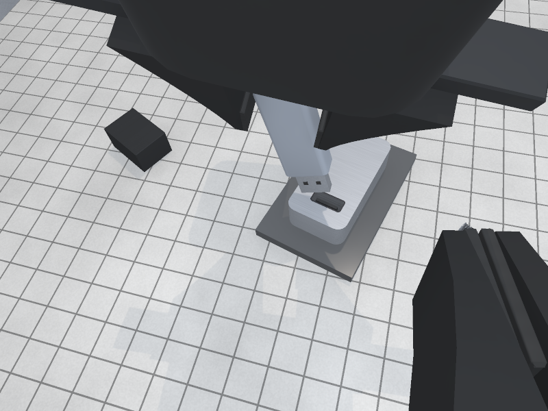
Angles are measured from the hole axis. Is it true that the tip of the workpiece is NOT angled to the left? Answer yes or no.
yes

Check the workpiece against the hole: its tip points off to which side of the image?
Right

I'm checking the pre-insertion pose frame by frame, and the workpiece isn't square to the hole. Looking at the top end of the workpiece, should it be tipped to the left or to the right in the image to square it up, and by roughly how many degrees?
To the right, about 15.3°

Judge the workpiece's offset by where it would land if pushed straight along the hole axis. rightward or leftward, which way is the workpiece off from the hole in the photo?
leftward

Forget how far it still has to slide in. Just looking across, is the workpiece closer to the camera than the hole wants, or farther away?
farther away

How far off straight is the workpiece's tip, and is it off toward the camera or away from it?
9.5°, toward the camera

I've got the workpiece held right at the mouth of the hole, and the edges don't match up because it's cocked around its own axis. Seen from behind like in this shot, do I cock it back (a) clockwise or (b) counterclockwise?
a
